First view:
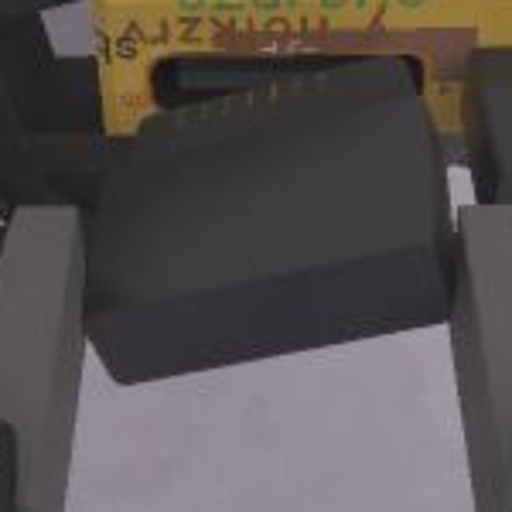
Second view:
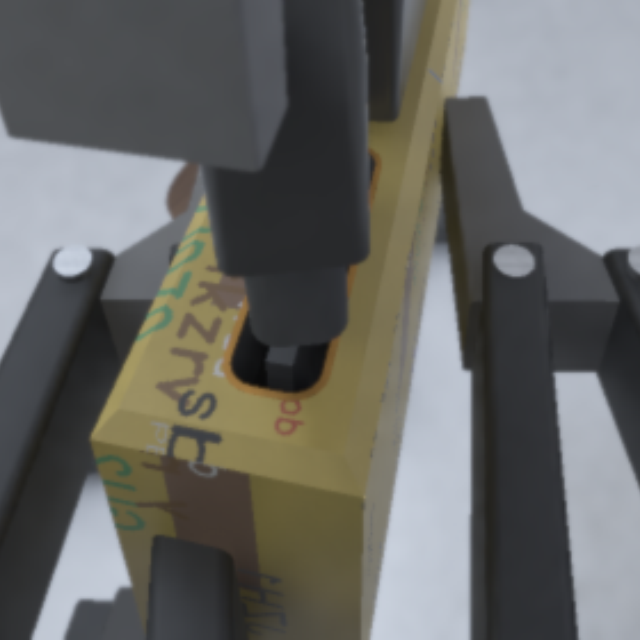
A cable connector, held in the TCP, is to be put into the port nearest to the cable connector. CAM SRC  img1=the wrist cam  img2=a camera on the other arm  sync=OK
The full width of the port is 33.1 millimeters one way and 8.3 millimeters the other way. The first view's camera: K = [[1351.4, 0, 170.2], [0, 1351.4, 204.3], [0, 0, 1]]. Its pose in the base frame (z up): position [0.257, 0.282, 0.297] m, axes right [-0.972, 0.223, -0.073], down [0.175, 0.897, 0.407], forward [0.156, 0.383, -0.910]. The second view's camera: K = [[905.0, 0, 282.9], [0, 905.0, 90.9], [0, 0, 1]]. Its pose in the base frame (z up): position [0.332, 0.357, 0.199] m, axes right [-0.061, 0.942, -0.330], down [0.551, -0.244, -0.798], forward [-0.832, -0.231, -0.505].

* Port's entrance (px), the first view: x=286, y=83
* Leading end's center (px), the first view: x=273, y=111
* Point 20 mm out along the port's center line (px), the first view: x=289, y=191
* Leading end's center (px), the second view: x=287, y=201
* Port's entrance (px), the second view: x=311, y=251
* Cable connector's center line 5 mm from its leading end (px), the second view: x=283, y=161
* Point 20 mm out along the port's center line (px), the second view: x=306, y=87
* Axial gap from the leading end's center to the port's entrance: 7.9 mm
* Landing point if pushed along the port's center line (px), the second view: x=290, y=260
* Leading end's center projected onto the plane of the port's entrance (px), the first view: x=273, y=71

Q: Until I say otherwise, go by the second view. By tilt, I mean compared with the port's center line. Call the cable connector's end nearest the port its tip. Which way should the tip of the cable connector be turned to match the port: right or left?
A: Left

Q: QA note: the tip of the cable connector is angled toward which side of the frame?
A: Right

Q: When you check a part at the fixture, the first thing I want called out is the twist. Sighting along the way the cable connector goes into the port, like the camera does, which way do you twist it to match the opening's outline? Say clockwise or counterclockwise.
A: clockwise

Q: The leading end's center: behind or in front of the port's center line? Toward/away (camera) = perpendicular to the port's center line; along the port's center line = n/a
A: In front

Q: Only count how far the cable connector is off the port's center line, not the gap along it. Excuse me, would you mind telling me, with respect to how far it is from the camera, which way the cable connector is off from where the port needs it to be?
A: Too near the camera

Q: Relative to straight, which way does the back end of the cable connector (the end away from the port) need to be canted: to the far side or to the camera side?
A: Far side

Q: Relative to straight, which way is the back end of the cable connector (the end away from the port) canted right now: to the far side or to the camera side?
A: Camera side

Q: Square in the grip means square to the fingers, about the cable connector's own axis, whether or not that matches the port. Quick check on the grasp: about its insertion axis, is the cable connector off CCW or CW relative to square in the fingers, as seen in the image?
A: CCW

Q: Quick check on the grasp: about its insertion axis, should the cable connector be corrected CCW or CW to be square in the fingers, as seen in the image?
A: CW

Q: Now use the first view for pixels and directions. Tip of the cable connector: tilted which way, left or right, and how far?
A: 2° to the right
